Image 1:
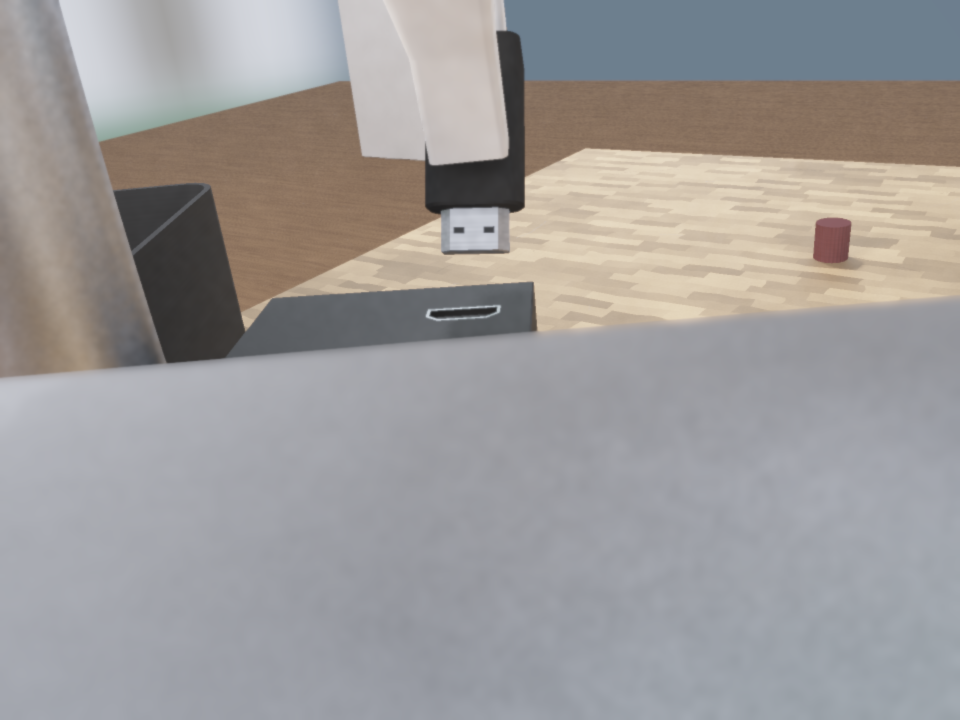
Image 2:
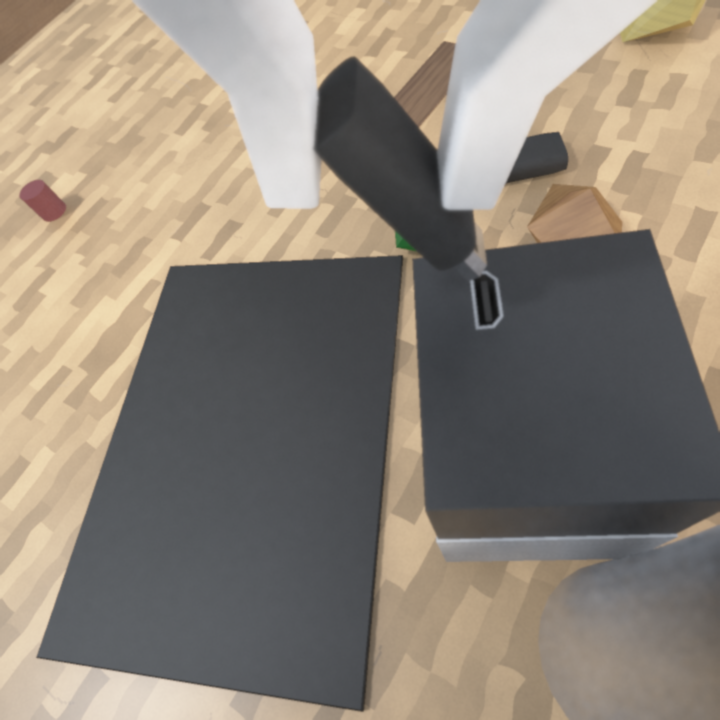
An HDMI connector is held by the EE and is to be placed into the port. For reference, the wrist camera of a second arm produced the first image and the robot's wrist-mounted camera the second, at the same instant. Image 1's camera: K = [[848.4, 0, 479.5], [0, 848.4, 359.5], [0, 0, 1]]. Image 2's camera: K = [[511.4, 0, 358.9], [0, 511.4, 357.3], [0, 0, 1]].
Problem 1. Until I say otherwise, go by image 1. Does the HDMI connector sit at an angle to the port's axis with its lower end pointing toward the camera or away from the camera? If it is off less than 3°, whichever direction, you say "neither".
toward
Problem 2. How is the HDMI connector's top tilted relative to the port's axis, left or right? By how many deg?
right, 6°
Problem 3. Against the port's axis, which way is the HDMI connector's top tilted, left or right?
right
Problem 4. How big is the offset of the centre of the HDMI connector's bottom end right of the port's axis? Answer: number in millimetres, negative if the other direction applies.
4
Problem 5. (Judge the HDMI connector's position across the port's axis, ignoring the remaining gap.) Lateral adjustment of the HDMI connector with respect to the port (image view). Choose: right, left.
Left
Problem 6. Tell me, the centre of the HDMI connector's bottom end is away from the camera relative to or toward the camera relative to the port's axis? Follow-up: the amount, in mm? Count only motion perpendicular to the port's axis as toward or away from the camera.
away, 1 mm
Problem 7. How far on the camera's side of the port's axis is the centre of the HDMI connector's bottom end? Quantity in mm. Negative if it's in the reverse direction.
-1
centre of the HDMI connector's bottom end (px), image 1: (475, 252)
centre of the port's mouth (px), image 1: (462, 313)
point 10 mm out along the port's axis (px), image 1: (457, 268)
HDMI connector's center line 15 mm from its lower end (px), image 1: (474, 180)
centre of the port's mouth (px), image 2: (486, 298)
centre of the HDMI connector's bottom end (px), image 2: (475, 252)
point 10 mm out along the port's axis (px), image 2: (486, 272)
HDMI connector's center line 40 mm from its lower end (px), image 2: (351, 120)
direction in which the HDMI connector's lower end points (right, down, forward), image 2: [0.65, 0.40, 0.64]
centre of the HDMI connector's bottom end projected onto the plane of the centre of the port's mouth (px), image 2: (476, 286)
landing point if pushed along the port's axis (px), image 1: (481, 308)
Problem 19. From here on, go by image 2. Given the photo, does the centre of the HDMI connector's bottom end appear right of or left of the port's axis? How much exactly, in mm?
left, 2 mm
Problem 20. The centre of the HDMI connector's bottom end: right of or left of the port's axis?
left
